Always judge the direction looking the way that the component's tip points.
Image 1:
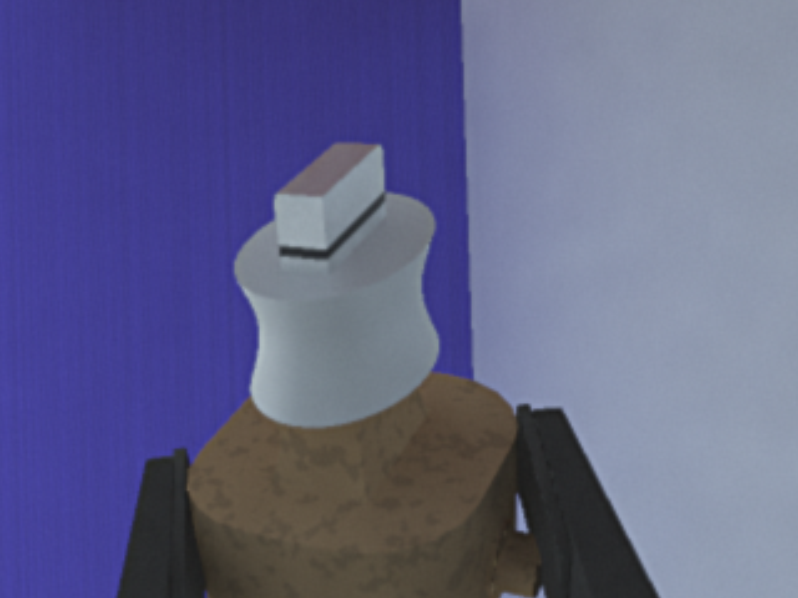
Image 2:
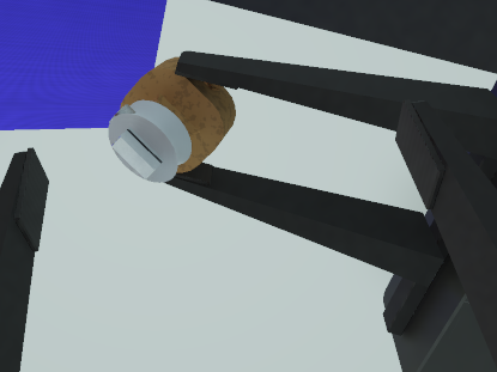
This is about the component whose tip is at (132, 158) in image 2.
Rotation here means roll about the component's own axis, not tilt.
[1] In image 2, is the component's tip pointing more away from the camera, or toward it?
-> toward

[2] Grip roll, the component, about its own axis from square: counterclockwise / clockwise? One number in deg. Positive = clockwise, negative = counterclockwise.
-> -27

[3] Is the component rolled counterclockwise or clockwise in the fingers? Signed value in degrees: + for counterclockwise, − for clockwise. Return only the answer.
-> +27
